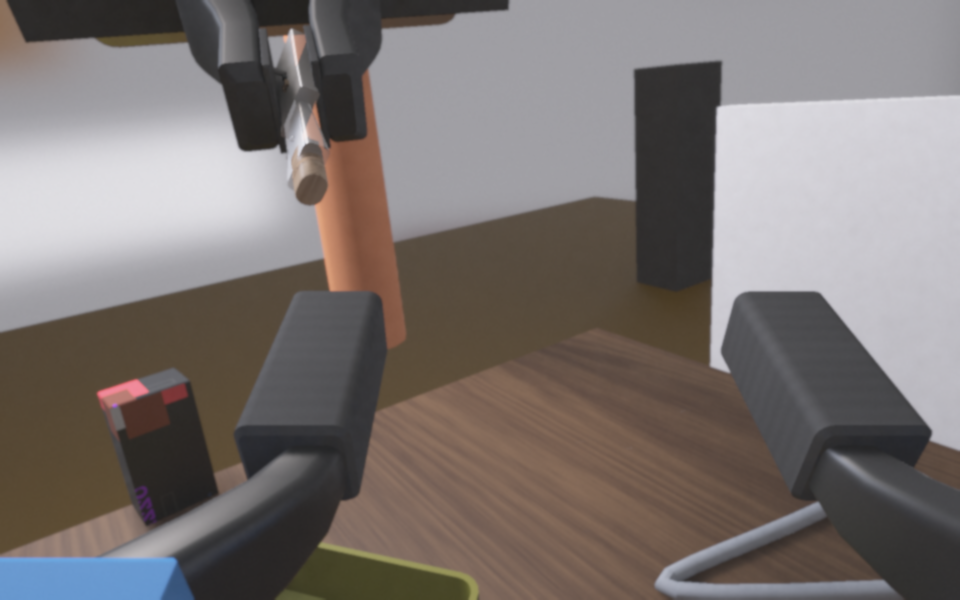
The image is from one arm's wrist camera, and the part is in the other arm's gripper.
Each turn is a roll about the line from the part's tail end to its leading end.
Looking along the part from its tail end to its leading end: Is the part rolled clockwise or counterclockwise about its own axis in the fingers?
Counterclockwise
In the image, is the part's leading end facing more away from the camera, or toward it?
Toward
